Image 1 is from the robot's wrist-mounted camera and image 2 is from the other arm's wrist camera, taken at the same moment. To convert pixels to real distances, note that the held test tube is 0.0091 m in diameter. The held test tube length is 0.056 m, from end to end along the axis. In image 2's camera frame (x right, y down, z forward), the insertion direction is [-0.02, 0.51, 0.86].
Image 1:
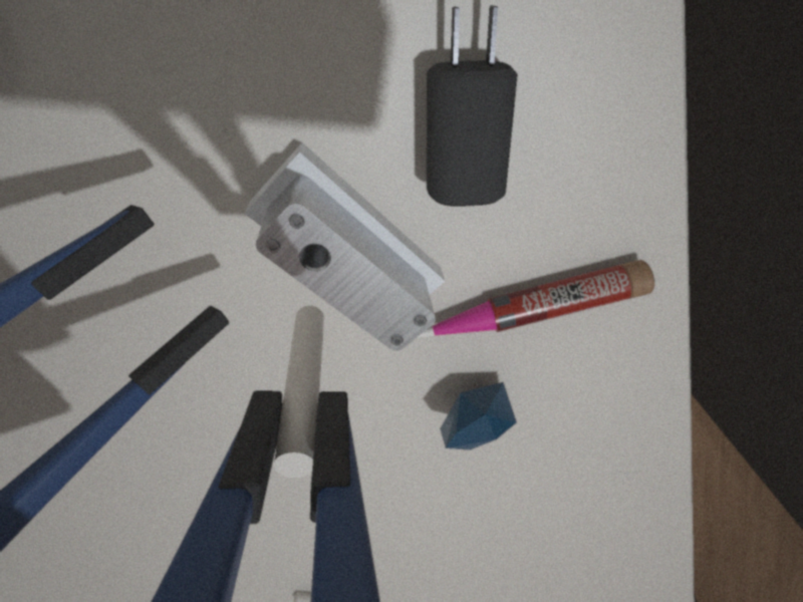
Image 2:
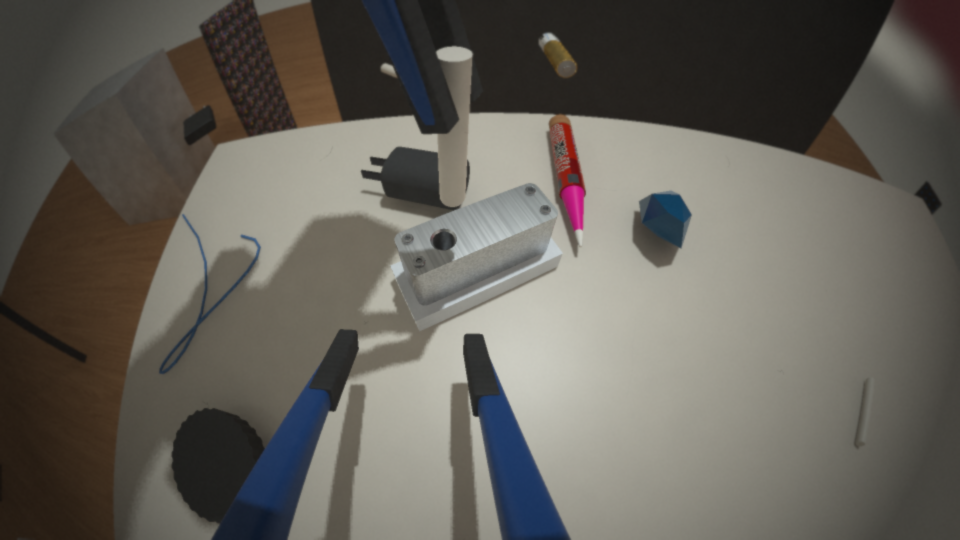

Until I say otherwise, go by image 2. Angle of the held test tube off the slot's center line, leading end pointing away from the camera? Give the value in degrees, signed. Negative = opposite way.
+1

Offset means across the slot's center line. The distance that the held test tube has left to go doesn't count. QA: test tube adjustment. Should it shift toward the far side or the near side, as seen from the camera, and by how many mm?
Far side, 2.7 mm

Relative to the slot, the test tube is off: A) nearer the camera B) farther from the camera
A

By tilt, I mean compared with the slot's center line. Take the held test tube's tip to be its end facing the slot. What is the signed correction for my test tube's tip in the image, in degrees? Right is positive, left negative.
2°
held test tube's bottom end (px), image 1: [310, 315]
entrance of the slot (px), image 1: [315, 257]
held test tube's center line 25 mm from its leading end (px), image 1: [304, 370]
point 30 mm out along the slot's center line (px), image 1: [309, 304]
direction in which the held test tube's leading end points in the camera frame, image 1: [-0.08, -0.58, 0.81]
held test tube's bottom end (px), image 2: [452, 198]
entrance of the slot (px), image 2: [443, 239]
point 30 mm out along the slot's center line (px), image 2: [438, 190]
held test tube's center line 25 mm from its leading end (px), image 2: [452, 144]
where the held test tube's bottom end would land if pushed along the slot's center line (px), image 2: [455, 243]
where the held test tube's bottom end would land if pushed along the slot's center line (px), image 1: [315, 271]
